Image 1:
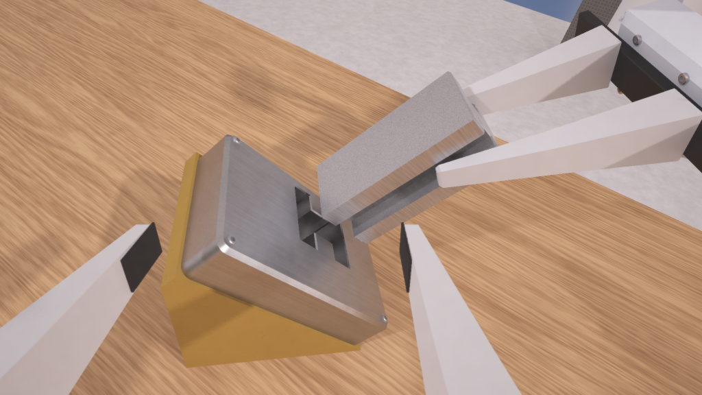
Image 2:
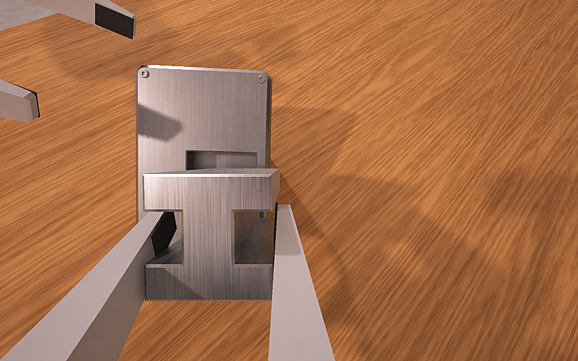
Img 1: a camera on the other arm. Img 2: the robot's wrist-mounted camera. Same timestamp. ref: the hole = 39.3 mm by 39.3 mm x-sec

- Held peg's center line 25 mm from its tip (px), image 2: (238, 209)

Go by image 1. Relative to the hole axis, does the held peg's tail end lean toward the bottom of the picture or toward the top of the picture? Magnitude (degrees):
Down, 1.7°
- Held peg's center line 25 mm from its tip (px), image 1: (373, 184)
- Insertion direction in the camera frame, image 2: [-0.08, -0.08, 0.99]
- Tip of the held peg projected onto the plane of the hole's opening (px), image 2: (246, 200)
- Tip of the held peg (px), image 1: (340, 205)
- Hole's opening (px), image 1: (322, 226)
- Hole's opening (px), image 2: (221, 186)
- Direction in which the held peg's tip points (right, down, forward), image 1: [-0.76, 0.49, 0.42]
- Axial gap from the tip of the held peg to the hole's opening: 9.6 mm
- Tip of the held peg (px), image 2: (245, 203)

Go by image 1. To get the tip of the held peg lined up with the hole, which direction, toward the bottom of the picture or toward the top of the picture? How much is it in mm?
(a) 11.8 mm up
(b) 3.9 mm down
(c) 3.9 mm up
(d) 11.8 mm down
b

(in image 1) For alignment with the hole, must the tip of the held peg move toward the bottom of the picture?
Yes
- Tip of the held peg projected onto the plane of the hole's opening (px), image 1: (328, 214)
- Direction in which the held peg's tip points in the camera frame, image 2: [0.00, -0.05, 1.00]

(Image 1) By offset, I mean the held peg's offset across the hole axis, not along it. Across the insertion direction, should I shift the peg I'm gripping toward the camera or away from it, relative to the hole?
I should shift it toward the camera.

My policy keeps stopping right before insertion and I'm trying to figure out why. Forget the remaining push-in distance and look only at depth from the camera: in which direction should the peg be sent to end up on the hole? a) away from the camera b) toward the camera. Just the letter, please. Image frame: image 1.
b
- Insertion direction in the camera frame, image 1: [-0.77, 0.53, 0.35]
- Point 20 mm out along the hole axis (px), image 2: (216, 190)

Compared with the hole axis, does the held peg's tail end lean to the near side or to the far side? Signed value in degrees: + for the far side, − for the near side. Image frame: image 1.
-4.4

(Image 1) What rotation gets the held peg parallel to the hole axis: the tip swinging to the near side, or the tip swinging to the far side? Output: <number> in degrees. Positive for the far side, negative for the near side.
-4.4
